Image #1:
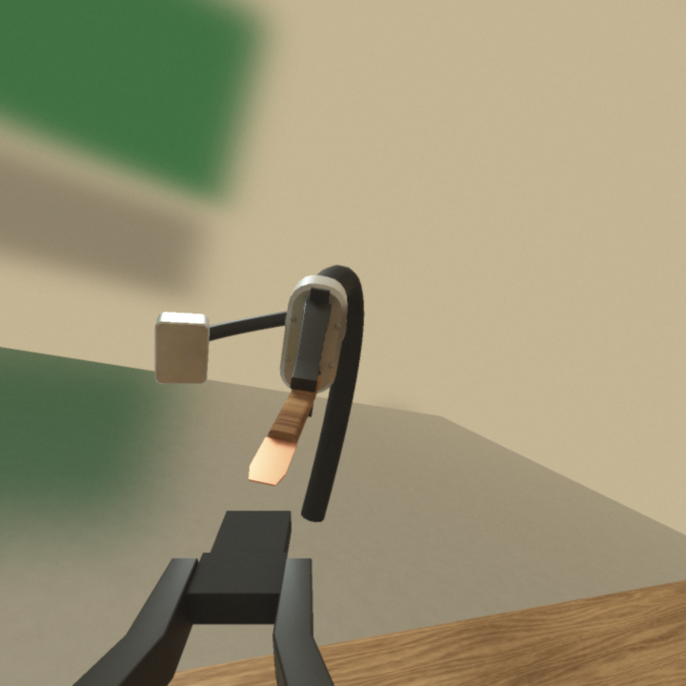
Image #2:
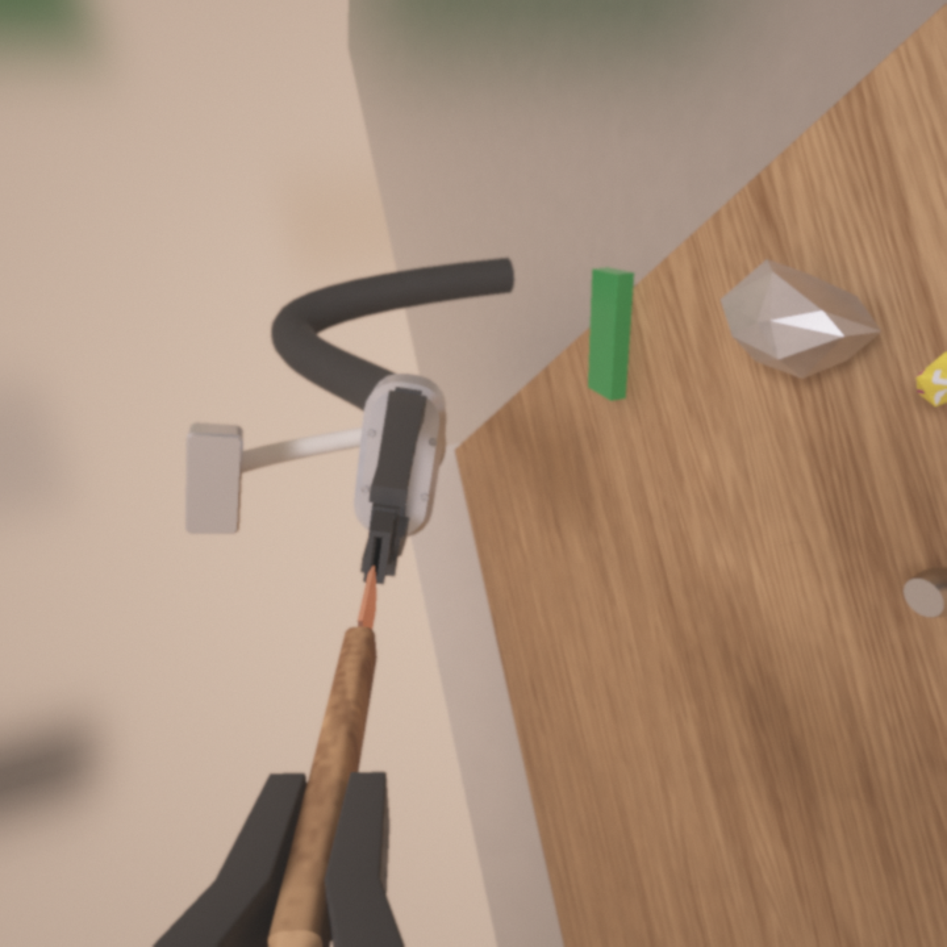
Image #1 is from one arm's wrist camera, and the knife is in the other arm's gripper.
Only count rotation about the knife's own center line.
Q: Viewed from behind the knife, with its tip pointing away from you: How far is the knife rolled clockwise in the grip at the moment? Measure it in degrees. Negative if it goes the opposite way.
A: 0.2
